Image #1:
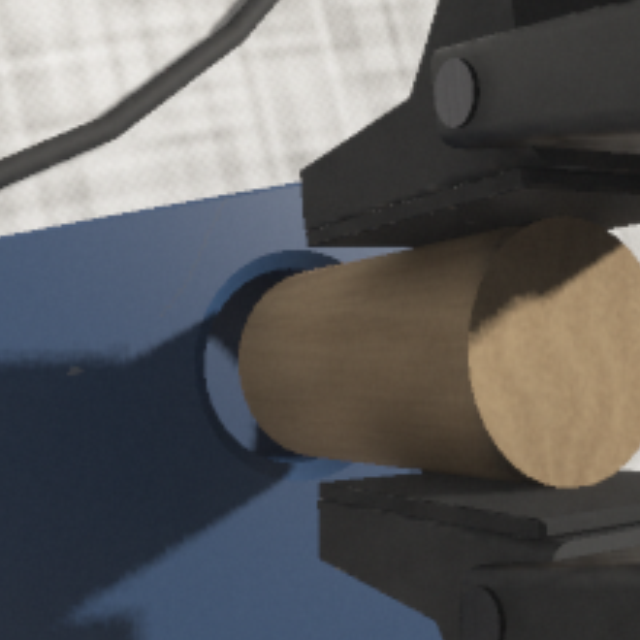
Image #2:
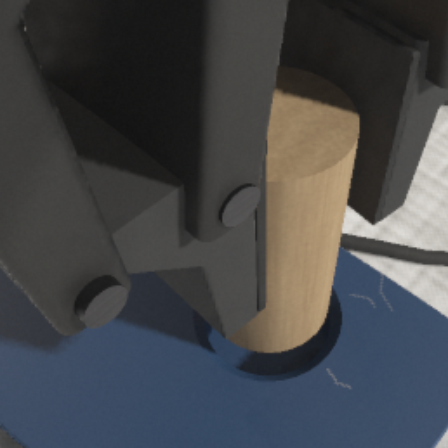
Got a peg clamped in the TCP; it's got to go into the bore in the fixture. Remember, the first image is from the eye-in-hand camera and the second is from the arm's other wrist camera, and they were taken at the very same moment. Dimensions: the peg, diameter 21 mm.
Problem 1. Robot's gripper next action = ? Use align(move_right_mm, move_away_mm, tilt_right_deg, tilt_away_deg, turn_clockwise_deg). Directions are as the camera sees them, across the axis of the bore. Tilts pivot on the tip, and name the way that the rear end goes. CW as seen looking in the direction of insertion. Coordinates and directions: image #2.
align(-0.1, 0.0, 0, 0, 0)
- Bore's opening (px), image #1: (302, 365)
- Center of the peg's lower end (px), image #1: (323, 363)
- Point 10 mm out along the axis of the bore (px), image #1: (342, 363)
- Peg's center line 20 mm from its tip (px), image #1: (417, 359)
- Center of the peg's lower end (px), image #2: (268, 299)
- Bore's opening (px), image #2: (267, 314)
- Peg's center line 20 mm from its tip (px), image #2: (269, 232)
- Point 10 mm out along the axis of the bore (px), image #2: (268, 285)
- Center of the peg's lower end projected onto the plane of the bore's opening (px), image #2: (268, 314)
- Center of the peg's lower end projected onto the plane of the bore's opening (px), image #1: (302, 364)
